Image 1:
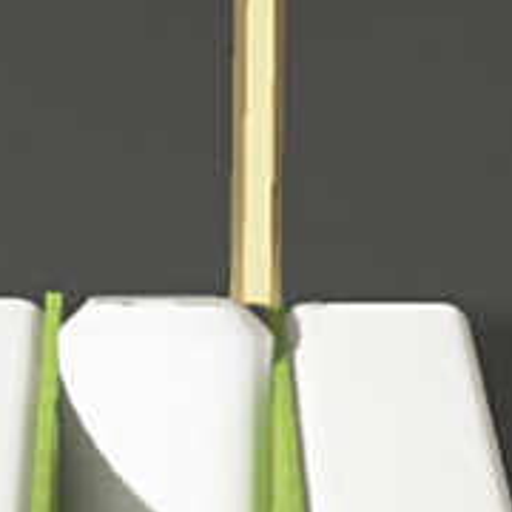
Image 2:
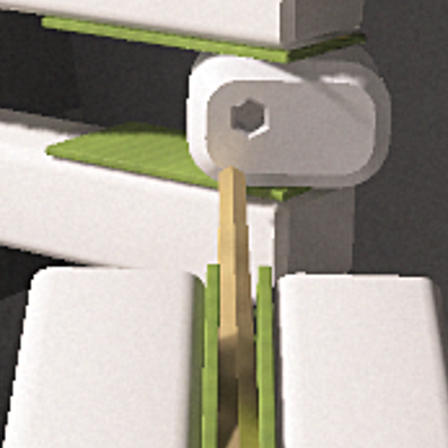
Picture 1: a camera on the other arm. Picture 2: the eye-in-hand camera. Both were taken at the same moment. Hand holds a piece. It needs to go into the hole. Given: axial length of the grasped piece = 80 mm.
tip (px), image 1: [255, 304]
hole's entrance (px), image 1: [151, 304]
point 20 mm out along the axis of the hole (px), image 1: [154, 16]
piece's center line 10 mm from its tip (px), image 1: [257, 159]
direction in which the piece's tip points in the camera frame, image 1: [-0.01, 1.00, 0.05]
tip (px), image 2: [231, 179]
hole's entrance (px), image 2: [249, 117]
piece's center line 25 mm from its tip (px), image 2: [233, 245]
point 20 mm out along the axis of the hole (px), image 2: [252, 162]
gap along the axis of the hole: 0.2 mm
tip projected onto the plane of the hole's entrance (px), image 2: [231, 179]
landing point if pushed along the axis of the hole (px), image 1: [255, 306]
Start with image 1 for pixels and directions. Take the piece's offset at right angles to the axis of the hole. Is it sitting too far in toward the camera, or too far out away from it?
Too far in toward the camera
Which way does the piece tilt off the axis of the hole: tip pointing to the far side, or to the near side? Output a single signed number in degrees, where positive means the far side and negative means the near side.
0
